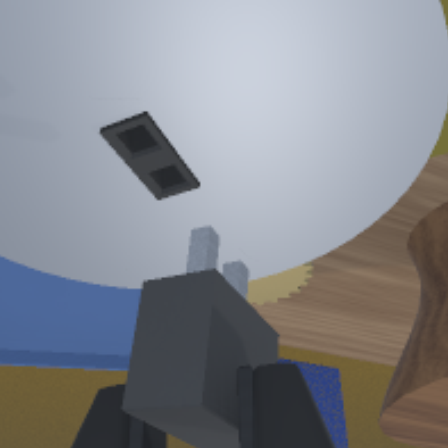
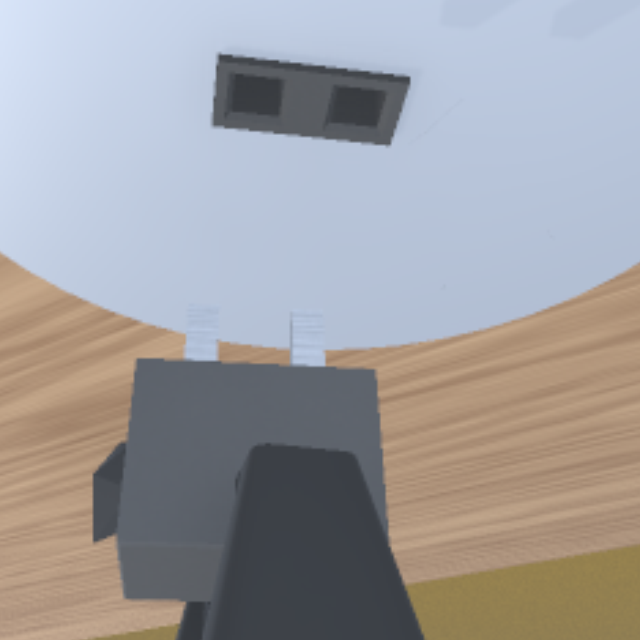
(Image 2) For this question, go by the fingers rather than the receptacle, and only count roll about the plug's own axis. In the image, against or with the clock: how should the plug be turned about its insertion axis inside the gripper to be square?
with the clock

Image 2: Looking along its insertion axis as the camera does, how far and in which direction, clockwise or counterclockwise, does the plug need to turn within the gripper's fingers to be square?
It needs to turn 9° clockwise in the fingers.

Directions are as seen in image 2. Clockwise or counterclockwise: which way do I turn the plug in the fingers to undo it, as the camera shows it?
clockwise

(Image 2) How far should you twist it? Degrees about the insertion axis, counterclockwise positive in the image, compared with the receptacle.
-3

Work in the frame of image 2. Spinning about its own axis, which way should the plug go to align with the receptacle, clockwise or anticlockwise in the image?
It should go clockwise.

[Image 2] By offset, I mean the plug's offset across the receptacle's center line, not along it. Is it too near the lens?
No

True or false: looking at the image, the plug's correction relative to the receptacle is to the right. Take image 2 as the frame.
True

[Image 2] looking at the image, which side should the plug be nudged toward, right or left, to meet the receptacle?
right

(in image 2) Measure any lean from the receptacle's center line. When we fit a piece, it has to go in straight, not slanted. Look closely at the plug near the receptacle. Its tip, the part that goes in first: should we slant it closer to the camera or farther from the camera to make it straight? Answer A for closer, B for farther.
A

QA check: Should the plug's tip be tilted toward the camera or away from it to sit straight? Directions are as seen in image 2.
The tip should be tilted 6° toward the camera.
